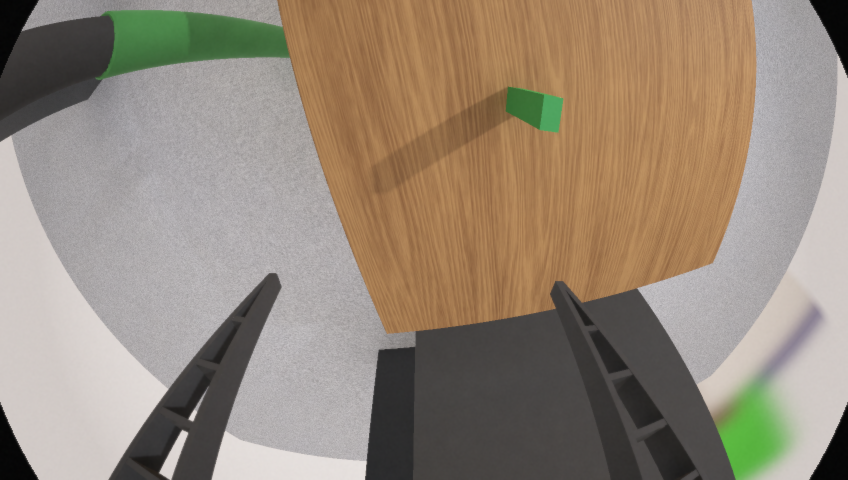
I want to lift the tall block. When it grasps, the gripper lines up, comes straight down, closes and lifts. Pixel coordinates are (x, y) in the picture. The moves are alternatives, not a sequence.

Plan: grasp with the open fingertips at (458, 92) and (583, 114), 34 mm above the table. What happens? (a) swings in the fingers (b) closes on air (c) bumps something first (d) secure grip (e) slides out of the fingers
d

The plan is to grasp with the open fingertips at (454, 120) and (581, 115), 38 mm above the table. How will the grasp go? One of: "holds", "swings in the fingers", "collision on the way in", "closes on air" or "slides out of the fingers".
holds

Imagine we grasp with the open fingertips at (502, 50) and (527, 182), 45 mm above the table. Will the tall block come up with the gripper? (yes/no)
no
